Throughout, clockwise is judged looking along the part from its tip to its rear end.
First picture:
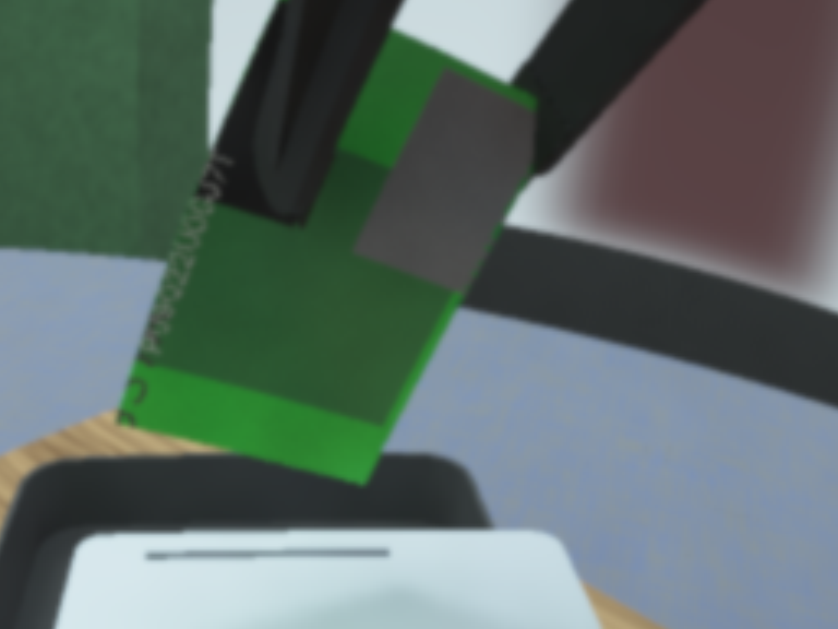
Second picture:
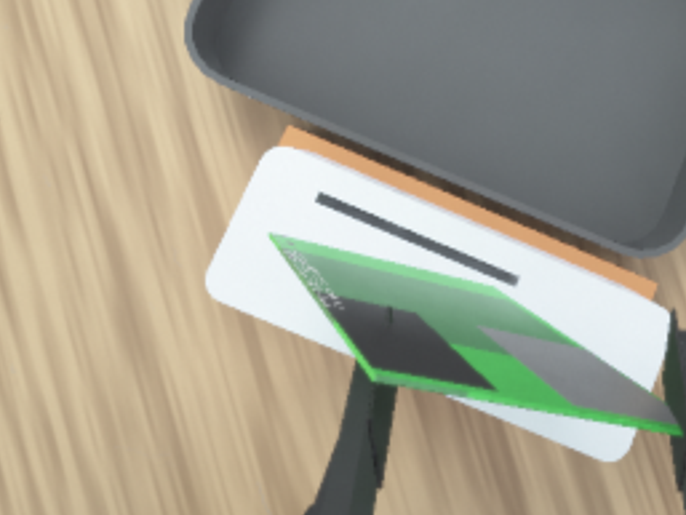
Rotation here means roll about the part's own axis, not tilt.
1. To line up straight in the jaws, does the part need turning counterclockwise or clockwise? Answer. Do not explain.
Clockwise

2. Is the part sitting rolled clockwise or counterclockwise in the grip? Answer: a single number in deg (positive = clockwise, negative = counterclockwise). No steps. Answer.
-18.5
